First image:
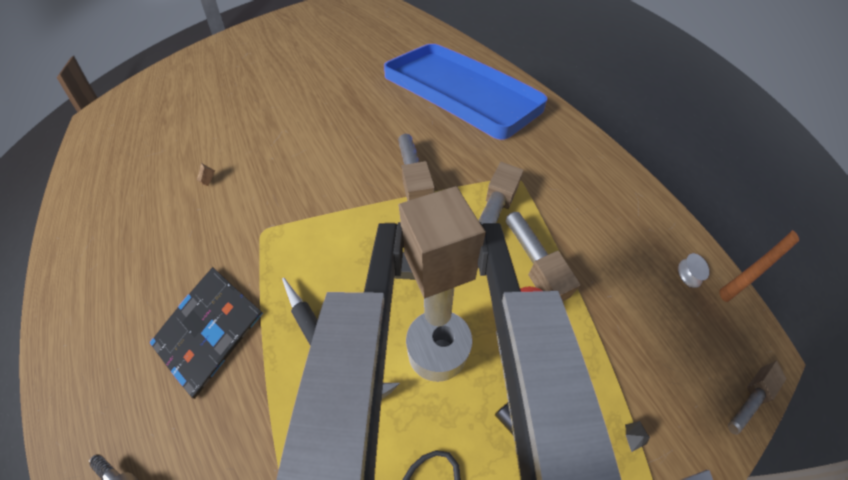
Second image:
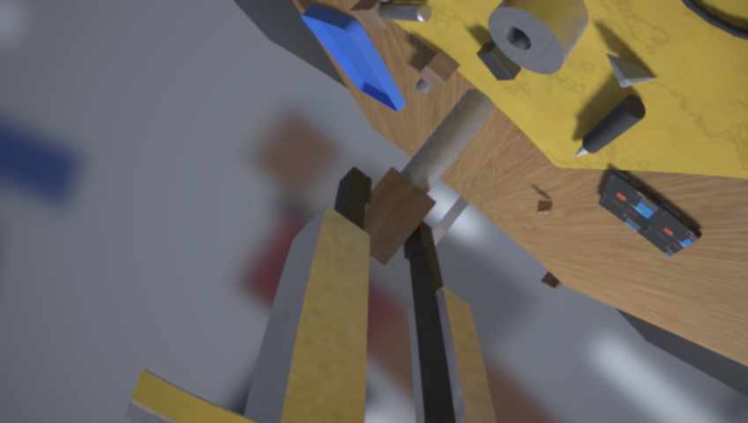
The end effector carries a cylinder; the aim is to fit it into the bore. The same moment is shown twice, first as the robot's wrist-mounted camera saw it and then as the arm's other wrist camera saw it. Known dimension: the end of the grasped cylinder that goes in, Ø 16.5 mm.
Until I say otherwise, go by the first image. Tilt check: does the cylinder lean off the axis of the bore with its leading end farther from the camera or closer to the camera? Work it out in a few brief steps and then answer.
Leading end at (438, 315)
50 mm back along its center line: (439, 275)
If it were straight, that would be at (440, 277)
The difference has a component of 2.8 px farther from the camera
At about 1.8 px/mm, that's 2.8 / 1.8 = 1.6 mm
Its rear end leans asin(1.6 / 50) = 2° that way, so its leading end points closer to the camera
Answer: closer
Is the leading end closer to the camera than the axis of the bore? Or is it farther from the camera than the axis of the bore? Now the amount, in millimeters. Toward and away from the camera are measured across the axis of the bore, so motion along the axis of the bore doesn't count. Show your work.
The first image: leading end at (438, 315), bore at (443, 336)
The second image: leading end at (482, 97), bore at (517, 38)
Let g be the gap along the axis, d the offset away from the first image's camera, and s the offset to the right in the first image
s ≈ -5.0 mm
In the first image it looks 12.5 mm out along the axis: 0.31 g + 0.95 d + 0.03 s = 12.5
In the second image it looks 35.6 mm out along the axis: 0.8 g + 0.53 d - 0.29 s = 35.6
Solving: g = 43.2 mm, d = -0.8 mm
Answer: 0.8 mm closer
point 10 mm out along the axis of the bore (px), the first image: (444, 331)
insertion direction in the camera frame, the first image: [0.00, 0.54, 0.84]
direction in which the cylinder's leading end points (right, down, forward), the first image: [0.01, 0.57, 0.82]
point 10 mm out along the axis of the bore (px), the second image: (508, 49)
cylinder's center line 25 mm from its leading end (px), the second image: (453, 133)
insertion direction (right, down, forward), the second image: [0.62, -0.78, -0.07]
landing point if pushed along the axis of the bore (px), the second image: (523, 45)
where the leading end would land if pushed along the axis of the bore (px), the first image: (436, 336)
